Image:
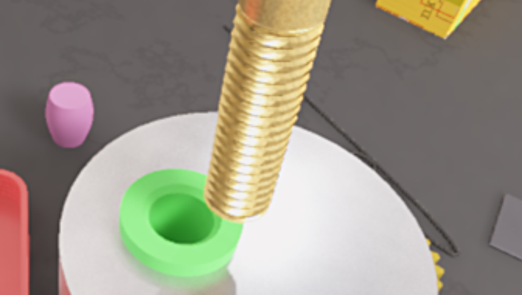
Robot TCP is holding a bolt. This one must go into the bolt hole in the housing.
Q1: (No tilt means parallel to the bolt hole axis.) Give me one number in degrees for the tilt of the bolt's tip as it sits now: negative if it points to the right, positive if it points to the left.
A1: -3°
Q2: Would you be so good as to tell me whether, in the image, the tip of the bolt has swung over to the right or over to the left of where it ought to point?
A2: It has swung 3° over to the right.
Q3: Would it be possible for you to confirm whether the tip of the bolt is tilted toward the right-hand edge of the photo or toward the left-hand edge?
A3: It is tilted toward the right-hand edge.
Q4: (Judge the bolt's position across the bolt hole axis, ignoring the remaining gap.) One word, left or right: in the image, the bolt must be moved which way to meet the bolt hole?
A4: left
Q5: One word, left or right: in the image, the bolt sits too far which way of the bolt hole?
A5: right
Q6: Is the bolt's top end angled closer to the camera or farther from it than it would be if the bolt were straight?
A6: It's angled farther from the camera.
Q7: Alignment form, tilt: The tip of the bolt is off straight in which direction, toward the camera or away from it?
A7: The tip is off straight by 2° toward the camera.
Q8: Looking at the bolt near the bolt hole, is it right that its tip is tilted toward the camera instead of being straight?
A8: Yes
